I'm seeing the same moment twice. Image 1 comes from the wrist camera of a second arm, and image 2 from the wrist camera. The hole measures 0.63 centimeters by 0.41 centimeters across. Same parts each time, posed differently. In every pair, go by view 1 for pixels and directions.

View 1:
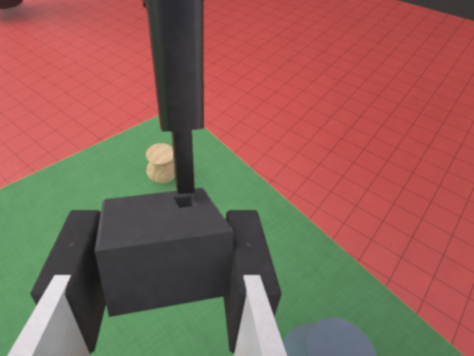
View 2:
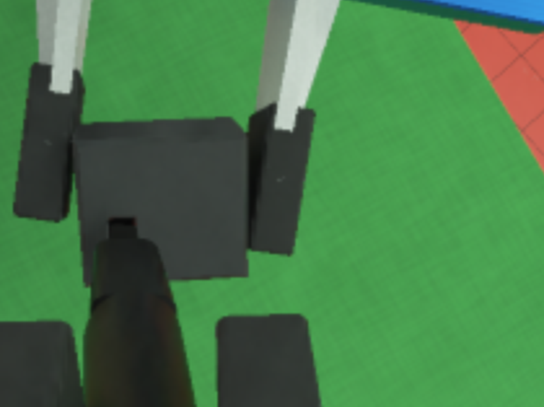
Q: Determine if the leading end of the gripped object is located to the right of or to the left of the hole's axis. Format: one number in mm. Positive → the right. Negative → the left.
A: 0.0

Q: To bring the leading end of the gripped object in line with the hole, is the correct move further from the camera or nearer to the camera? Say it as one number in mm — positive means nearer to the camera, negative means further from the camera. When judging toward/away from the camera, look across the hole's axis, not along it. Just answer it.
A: 0.0

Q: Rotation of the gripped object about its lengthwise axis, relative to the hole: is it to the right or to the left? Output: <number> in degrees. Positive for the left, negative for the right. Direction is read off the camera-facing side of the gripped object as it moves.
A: 4
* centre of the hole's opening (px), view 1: (185, 200)
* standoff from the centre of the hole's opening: 3.0 mm

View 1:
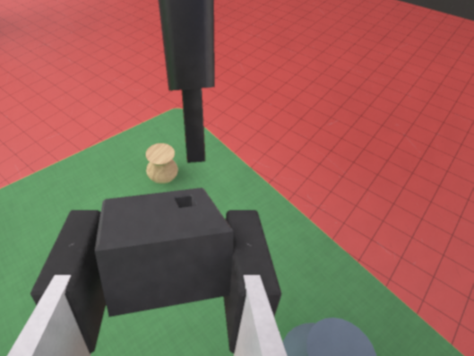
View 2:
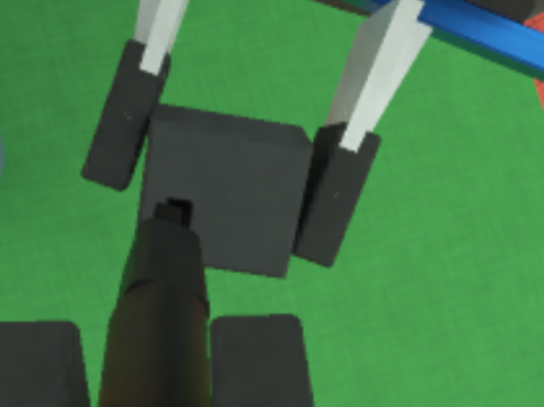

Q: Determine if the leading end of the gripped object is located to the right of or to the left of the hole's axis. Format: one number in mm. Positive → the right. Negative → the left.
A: 2.7

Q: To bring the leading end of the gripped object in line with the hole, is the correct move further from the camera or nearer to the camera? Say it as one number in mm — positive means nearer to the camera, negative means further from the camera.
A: -1.8

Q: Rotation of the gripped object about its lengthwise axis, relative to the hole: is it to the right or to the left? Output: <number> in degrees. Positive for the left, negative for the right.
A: 10
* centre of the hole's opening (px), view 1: (185, 200)
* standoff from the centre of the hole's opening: 10.4 mm

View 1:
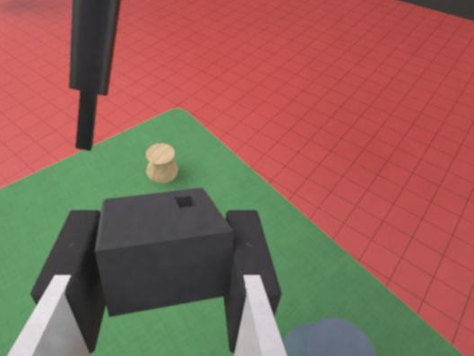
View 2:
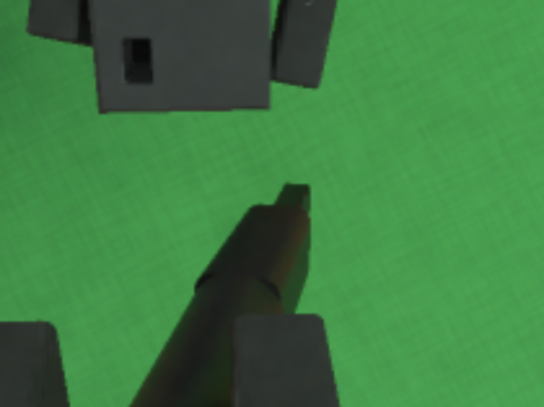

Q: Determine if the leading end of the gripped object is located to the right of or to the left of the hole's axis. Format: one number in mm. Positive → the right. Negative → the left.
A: -22.6

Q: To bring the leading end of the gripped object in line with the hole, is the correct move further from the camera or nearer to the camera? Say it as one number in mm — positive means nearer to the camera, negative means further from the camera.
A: 18.5

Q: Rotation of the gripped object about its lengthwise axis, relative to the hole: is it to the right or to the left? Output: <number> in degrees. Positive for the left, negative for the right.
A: 0
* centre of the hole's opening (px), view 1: (185, 200)
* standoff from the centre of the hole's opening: 10.4 mm

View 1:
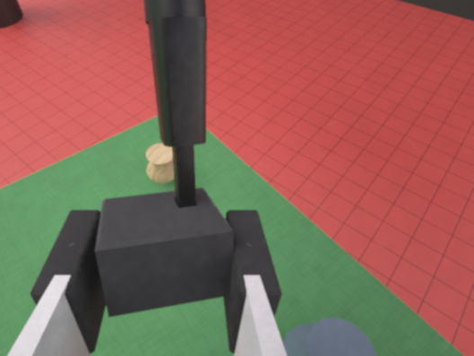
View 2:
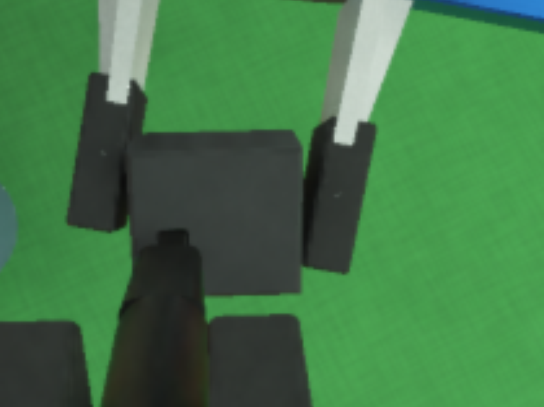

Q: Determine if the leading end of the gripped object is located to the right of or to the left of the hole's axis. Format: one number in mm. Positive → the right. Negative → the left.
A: 0.0

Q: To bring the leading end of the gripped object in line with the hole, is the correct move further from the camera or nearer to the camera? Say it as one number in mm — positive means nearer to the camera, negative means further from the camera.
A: 0.0

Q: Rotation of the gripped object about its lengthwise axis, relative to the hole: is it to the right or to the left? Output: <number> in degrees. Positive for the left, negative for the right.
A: 0
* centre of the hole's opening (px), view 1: (185, 200)
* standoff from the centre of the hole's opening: 0.2 mm

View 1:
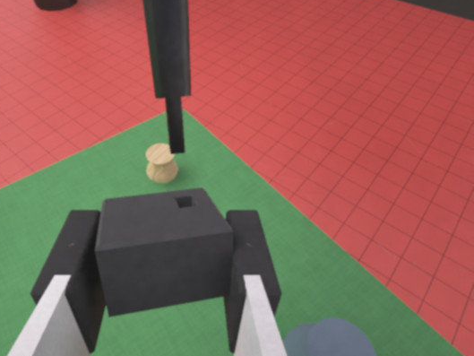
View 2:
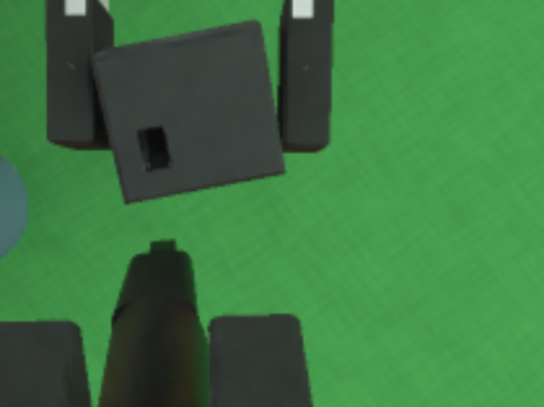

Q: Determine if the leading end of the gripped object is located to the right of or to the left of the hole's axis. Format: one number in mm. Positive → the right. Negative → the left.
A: -1.3

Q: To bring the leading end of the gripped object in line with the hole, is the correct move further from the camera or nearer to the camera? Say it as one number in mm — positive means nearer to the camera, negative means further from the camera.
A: 15.0

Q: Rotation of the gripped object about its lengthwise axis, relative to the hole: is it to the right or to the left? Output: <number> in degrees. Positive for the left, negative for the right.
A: 5
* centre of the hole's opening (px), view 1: (185, 200)
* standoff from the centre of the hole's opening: 8.0 mm
